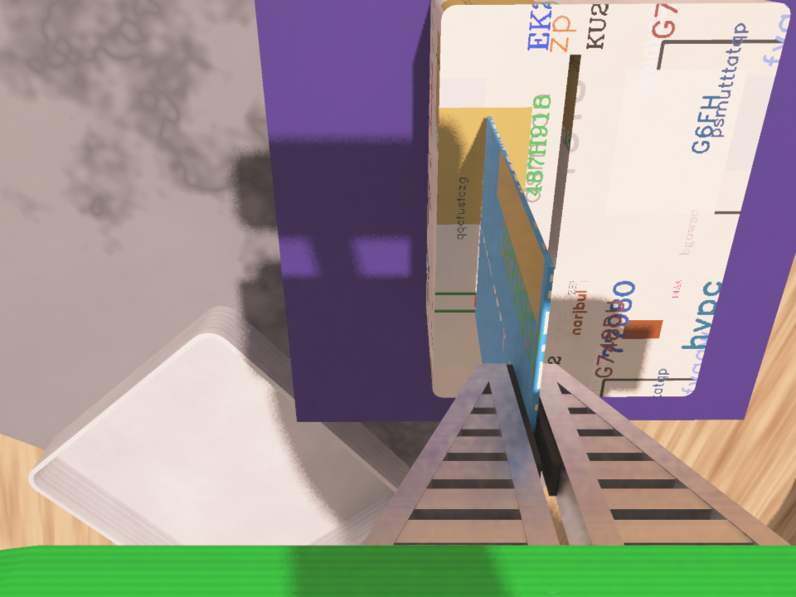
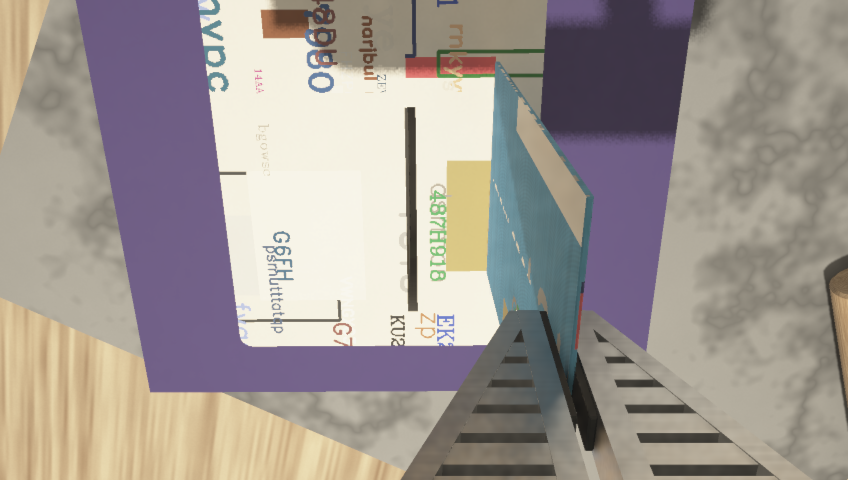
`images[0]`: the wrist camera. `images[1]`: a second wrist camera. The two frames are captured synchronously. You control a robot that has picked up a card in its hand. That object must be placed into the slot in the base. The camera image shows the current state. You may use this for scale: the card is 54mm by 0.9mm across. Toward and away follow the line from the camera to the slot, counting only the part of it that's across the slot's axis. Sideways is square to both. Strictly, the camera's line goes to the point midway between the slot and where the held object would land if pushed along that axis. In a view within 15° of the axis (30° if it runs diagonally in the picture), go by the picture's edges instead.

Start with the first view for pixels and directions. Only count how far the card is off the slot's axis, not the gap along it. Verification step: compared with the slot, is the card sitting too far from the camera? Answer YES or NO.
YES

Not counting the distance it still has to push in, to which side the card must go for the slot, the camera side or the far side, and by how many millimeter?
To the camera side, 1.6 mm.

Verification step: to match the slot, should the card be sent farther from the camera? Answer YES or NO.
NO

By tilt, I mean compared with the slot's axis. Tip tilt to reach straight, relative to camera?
2° toward the camera.

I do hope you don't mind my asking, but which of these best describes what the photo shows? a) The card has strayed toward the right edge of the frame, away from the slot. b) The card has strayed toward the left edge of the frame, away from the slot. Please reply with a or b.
b

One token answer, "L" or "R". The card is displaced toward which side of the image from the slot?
L
